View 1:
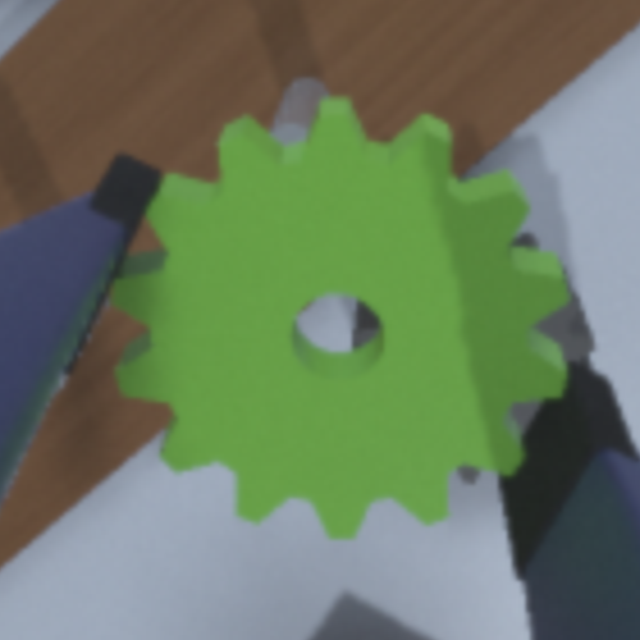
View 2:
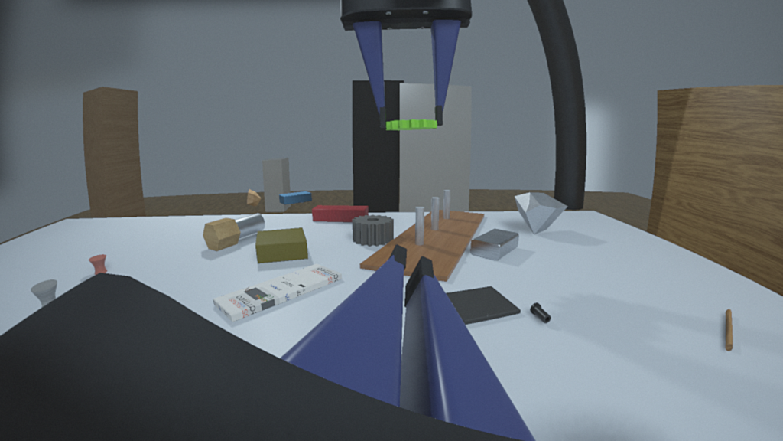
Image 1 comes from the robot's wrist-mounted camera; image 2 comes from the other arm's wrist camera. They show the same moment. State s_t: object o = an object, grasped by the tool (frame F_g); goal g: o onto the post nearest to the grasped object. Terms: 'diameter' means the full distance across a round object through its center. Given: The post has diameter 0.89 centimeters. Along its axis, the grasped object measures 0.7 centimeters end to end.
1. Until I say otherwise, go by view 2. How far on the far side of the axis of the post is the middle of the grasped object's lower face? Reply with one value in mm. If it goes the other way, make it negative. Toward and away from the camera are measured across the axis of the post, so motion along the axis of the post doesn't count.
-7
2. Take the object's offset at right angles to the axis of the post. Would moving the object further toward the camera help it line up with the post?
No
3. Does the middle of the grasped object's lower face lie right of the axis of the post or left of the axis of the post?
Left
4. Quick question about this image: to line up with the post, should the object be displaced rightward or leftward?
It should be displaced rightward.
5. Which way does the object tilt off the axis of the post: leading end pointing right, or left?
Right
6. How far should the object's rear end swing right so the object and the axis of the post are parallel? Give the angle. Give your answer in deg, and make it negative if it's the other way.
+2
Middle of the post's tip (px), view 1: [291, 149]
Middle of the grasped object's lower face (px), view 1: [339, 310]
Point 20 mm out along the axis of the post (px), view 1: [281, 182]
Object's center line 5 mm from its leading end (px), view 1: [338, 329]
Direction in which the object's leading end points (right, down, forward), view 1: [0.06, -0.28, 0.96]
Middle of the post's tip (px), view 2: [420, 207]
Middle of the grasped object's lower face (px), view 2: [411, 128]
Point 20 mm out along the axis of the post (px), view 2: [420, 187]
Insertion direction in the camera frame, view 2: [0.00, 0.97, 0.24]
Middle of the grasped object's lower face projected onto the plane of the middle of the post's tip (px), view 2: [410, 208]
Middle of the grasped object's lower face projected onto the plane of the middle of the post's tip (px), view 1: [359, 140]
